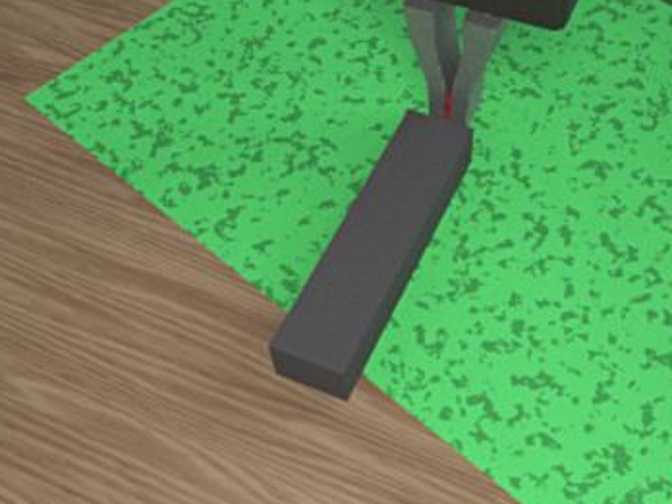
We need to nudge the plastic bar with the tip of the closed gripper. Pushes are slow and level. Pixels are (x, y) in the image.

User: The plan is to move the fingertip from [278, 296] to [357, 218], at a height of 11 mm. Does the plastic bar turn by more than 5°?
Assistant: No
